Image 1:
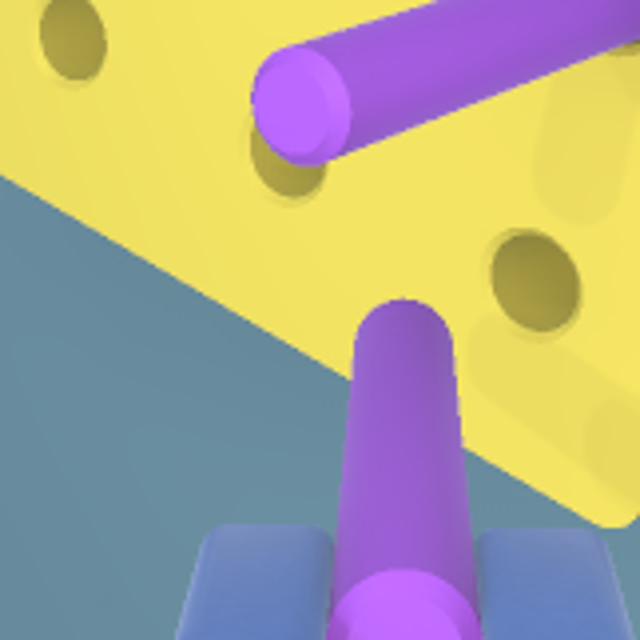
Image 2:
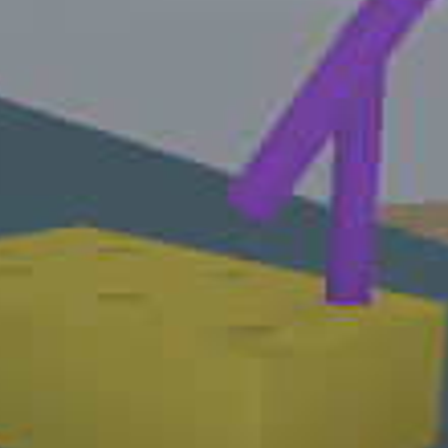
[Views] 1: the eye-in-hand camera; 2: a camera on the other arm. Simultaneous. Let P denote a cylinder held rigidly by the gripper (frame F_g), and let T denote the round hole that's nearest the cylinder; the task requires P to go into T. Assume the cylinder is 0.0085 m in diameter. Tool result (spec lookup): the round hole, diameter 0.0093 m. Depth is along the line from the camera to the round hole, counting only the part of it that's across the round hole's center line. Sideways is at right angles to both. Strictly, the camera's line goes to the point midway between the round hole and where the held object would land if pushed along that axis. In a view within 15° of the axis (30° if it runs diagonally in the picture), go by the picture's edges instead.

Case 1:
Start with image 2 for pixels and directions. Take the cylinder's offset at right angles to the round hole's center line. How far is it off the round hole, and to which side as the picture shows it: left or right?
1.8 mm to the left

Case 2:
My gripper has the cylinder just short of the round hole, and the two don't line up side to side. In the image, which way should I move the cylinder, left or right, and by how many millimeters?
Right, 1.8 mm

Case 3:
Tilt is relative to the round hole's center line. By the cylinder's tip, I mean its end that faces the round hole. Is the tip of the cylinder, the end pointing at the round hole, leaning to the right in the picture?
No

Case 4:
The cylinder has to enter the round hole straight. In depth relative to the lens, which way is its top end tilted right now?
Toward the lens

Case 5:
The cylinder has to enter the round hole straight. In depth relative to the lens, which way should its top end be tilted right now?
Away from the lens
